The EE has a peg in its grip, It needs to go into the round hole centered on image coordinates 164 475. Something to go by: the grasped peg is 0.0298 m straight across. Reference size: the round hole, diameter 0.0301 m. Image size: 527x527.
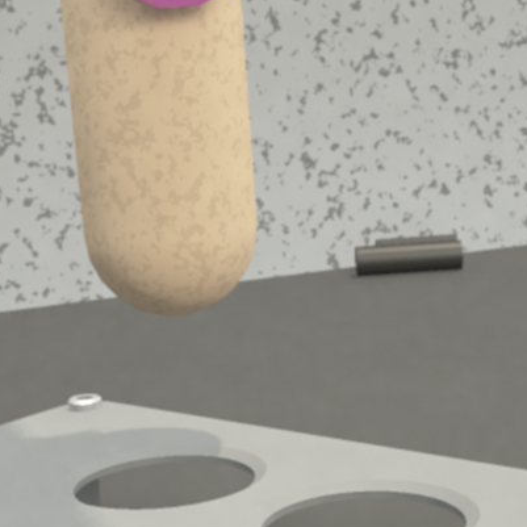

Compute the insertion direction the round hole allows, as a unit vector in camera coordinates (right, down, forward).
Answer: [0.07, 0.97, 0.24]
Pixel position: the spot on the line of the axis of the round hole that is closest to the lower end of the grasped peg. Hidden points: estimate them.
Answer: (151, 336)
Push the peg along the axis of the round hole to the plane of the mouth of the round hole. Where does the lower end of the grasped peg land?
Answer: (188, 440)
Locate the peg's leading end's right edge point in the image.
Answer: (194, 311)
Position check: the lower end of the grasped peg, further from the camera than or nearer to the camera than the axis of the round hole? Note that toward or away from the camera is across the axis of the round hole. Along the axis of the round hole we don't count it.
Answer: Further
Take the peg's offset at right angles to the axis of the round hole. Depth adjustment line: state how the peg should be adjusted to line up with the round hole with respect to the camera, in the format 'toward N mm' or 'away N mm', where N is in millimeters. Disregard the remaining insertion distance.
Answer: toward 19.3 mm
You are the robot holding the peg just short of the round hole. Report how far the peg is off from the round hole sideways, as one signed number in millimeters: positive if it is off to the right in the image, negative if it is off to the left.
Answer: +4.7 mm
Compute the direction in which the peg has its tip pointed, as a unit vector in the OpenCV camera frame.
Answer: [0.07, 0.97, 0.24]
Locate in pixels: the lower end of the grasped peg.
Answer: (177, 312)
